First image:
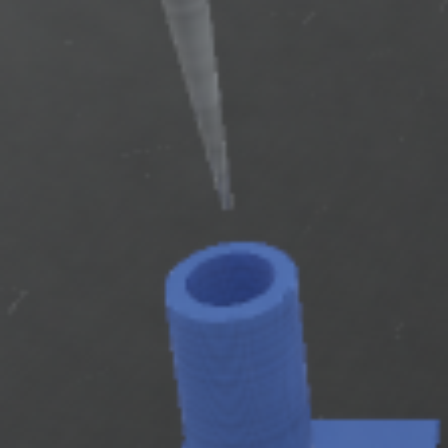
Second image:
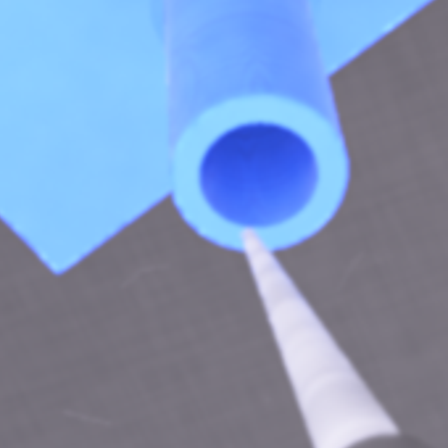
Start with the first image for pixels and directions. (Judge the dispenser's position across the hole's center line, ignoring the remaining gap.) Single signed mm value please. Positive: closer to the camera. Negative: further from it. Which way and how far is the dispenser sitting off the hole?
-2.1
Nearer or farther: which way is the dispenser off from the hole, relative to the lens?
Farther
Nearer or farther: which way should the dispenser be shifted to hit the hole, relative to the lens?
Nearer
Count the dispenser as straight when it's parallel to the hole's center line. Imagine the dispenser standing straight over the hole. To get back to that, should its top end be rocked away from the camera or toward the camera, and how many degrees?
Away from the camera, 9.5 degrees.
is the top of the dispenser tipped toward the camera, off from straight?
yes
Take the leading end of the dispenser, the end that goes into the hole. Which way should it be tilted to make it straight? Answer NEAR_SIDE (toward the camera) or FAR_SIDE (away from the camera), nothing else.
NEAR_SIDE
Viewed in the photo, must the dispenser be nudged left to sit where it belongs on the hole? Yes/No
Yes
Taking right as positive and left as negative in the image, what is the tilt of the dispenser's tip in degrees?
3.5°
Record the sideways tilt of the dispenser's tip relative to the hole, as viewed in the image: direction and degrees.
Right, 3.5°
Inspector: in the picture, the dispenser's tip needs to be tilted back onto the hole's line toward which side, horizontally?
Left
